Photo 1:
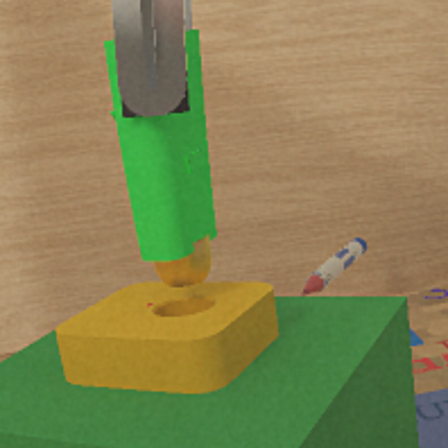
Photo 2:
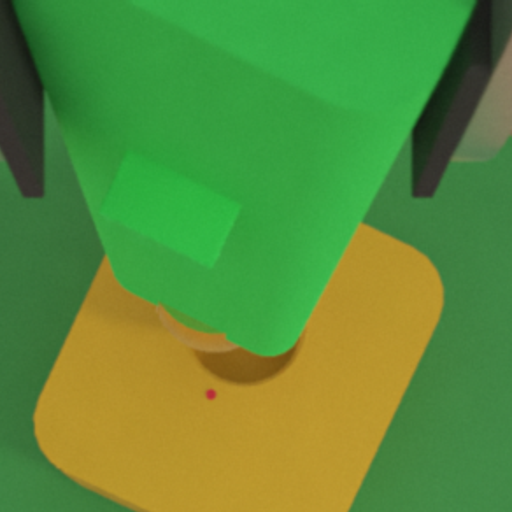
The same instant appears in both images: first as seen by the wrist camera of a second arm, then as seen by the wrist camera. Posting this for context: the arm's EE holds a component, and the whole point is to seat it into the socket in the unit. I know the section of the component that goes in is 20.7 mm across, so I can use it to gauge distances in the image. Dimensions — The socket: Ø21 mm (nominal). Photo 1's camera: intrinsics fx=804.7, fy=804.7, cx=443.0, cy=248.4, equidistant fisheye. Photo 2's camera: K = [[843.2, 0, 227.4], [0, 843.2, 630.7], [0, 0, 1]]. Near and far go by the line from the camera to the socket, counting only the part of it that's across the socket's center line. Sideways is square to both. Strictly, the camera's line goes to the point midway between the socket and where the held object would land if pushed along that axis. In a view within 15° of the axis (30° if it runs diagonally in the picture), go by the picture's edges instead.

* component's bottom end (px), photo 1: (185, 279)
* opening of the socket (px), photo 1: (184, 305)
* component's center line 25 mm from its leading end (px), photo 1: (174, 209)
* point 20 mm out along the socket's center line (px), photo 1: (175, 249)
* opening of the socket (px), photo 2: (244, 323)
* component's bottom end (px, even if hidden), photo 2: (213, 300)
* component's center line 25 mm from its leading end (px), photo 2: (216, 239)
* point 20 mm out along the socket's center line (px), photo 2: (246, 281)
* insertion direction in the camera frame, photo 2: [0.00, -0.03, 1.00]
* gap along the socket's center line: 7.7 mm
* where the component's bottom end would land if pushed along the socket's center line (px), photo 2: (214, 315)
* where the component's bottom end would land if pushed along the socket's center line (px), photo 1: (189, 300)
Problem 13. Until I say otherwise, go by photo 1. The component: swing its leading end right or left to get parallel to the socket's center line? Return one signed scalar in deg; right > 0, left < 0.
-1.1
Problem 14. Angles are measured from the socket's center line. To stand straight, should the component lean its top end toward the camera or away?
away
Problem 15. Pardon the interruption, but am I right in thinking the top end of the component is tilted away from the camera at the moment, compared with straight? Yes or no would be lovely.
No
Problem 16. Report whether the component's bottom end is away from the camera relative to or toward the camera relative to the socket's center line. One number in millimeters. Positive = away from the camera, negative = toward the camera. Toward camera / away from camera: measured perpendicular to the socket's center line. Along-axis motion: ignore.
+5.2
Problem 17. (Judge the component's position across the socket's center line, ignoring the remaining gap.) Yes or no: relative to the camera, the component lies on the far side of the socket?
Yes
